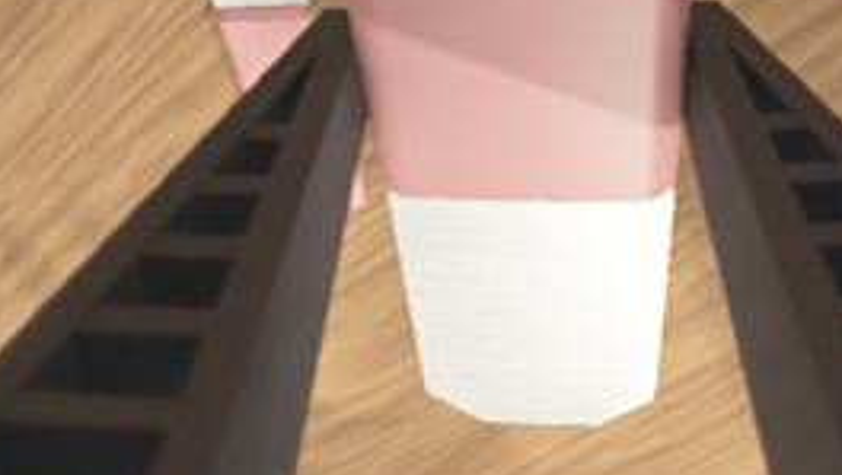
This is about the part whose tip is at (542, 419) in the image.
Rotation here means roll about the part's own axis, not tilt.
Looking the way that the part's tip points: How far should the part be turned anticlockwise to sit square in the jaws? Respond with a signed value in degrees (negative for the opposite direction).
+4.0
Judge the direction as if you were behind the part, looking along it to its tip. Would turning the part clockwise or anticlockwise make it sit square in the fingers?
anticlockwise
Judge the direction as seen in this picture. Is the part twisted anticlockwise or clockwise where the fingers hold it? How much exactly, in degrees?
clockwise, 4.0 degrees
